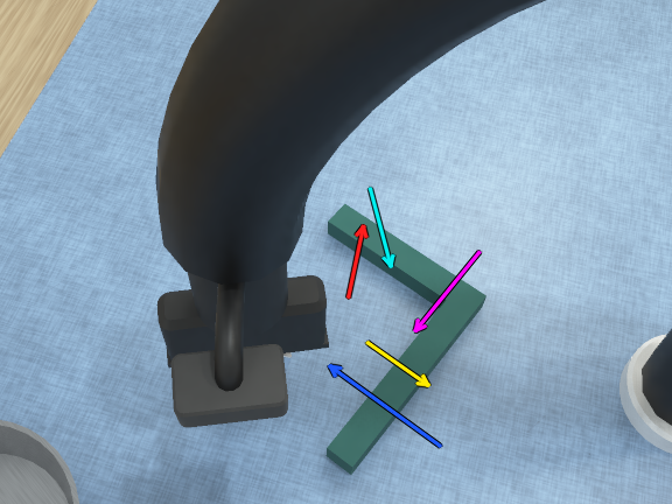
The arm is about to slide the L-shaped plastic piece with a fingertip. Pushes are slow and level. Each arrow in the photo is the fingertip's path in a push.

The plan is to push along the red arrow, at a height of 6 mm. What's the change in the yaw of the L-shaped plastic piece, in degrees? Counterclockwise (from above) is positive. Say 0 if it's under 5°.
-14
